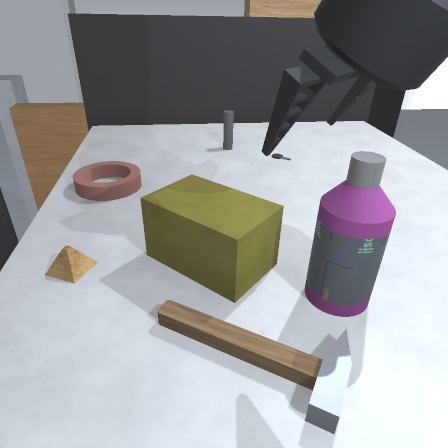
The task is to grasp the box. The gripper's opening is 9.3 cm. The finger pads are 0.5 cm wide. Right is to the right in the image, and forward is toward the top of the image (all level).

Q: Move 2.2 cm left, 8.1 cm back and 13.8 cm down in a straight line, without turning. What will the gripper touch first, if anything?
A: Nothing
